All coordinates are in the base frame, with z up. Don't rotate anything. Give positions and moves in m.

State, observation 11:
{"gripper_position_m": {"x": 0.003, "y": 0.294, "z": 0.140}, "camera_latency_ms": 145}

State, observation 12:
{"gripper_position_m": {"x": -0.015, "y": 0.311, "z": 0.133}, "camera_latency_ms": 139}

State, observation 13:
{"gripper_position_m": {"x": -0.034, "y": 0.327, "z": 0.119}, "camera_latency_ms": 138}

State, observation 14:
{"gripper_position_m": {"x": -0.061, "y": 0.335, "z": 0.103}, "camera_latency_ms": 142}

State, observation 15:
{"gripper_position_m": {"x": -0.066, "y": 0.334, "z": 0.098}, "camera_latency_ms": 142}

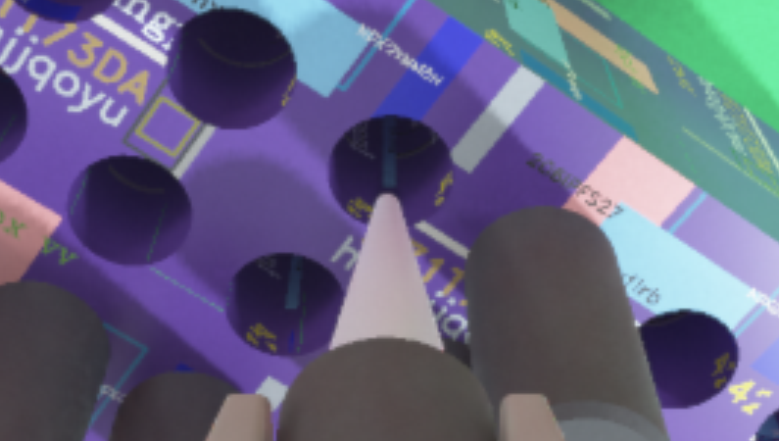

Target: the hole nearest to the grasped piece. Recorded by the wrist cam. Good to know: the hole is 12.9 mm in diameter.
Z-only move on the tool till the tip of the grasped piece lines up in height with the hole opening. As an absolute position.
{"x": -0.066, "y": 0.334, "z": 0.092}
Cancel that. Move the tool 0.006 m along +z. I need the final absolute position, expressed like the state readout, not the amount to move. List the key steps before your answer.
Now at {"x": -0.066, "y": 0.334, "z": 0.098}
Move by {"x": 0.000, "y": 0.000, "z": 0.006}
x: -0.066 + 0.000 = -0.066
y: 0.334 + 0.000 = 0.334
z: 0.098 + 0.006 = 0.104
Answer: {"x": -0.066, "y": 0.334, "z": 0.104}
